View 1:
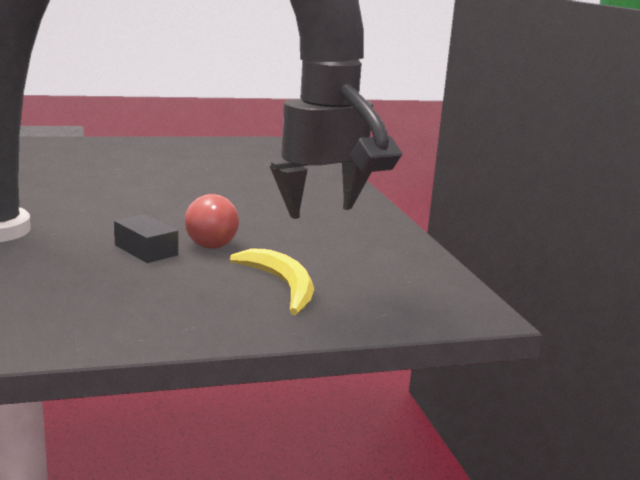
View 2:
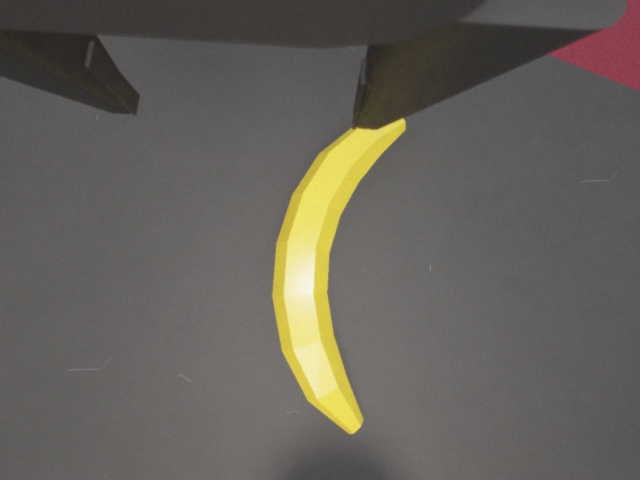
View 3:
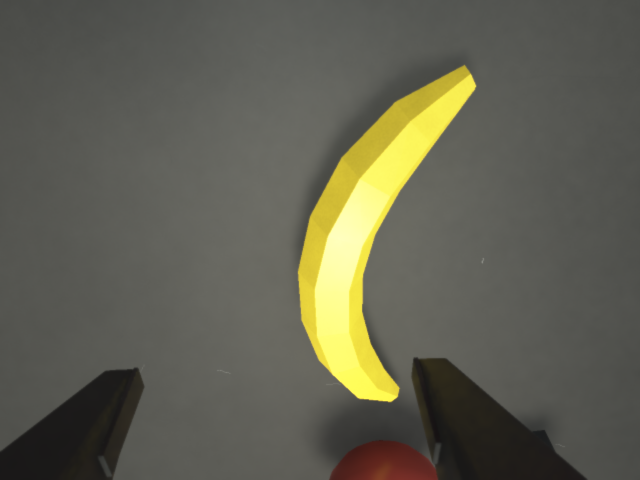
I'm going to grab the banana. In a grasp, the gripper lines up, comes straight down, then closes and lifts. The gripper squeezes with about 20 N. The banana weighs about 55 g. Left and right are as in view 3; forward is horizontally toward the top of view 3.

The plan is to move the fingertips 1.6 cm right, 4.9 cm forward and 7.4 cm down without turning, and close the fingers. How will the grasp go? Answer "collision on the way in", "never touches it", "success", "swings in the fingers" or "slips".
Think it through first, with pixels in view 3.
Open fingertips: (231, 82) and (432, 76)
Their height above the table: 1.3 cm
Way in: clear.
Between the pads: nothing. They close 0.5 cm to the side of it.
Answer: never touches it

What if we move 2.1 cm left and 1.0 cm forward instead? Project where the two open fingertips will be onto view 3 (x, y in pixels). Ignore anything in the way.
(36, 346) and (322, 335)

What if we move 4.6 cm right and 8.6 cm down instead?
(325, 203) and (486, 197)
